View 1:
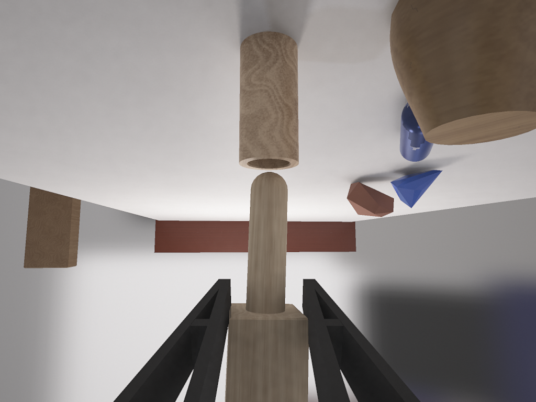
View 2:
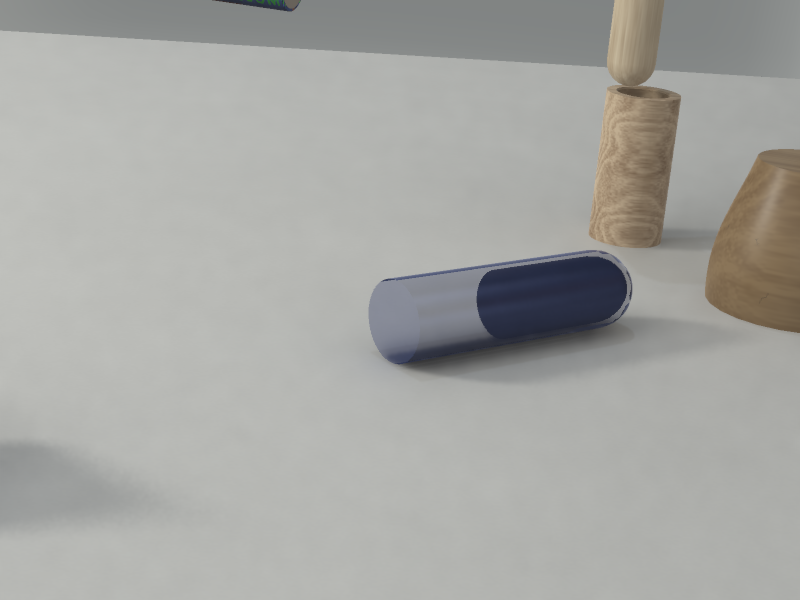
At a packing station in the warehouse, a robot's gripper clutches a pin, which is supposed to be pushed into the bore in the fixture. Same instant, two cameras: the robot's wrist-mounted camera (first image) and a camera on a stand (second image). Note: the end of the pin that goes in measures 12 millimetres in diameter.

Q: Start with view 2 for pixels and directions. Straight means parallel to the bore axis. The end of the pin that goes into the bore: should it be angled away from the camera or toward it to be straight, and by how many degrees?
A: Away from the camera, 2.1°

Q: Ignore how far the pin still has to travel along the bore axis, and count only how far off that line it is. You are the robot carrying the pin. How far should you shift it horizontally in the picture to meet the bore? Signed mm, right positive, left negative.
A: +4.1 mm

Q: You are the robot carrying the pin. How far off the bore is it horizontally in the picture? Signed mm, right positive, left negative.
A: -4.1 mm

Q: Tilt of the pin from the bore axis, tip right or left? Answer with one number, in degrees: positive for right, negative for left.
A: -0.2

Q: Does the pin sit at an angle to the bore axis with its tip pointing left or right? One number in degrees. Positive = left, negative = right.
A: 0.2
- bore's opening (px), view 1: (268, 164)
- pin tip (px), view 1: (269, 172)
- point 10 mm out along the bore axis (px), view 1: (268, 196)
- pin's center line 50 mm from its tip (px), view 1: (264, 335)
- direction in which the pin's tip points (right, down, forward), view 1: [0.03, -0.99, 0.13]
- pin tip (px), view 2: (628, 85)
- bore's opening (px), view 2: (643, 92)
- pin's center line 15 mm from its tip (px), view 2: (636, 24)
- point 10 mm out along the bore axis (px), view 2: (649, 52)
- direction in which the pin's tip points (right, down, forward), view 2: [-0.09, 0.95, 0.28]
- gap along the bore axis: 1.7 mm
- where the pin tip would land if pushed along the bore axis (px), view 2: (627, 92)
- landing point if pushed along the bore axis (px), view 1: (269, 167)

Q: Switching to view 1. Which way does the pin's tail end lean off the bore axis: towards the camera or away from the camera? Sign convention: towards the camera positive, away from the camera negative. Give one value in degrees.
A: 1.0
